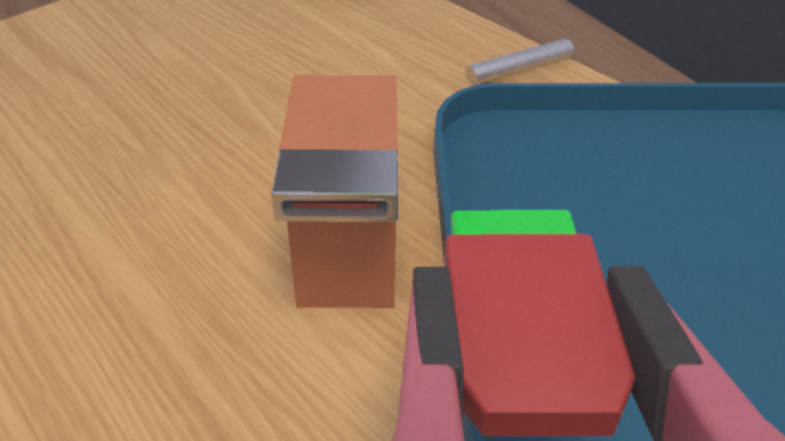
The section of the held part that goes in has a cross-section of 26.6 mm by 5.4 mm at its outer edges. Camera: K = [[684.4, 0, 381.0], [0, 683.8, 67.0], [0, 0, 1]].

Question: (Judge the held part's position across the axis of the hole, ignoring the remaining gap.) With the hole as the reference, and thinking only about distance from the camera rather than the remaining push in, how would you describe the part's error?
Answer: Closer to the camera than the target
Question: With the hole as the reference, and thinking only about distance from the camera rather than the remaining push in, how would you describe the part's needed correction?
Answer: Further from the camera
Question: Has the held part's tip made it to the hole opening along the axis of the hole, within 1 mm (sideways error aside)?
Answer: no
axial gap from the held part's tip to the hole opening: 13.8 mm
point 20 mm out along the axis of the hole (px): [329, 273]
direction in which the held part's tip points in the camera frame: [0.01, -0.57, 0.82]
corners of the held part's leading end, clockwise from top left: [451, 209], [571, 209], [567, 225], [450, 226]
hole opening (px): [335, 208]
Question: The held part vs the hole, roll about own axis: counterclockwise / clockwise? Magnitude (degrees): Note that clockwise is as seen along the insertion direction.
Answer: counterclockwise, 1 degree
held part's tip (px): [510, 217]
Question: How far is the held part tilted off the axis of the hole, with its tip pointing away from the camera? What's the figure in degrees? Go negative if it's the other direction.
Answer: 0
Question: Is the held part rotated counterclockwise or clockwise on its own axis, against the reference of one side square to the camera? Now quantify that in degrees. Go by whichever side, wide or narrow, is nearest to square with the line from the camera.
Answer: clockwise, 13 degrees
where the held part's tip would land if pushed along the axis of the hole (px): [501, 175]
